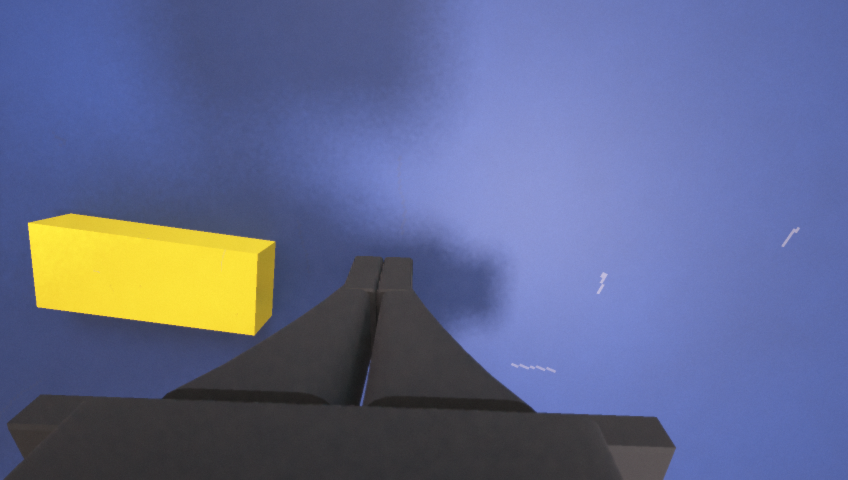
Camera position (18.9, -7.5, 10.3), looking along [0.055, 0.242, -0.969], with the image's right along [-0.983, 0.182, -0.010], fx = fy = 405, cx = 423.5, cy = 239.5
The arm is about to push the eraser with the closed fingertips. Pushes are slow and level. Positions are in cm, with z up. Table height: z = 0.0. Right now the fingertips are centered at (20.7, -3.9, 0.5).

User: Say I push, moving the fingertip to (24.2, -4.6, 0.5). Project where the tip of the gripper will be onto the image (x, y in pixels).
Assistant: (248, 287)

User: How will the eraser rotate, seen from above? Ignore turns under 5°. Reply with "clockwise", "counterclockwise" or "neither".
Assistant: neither
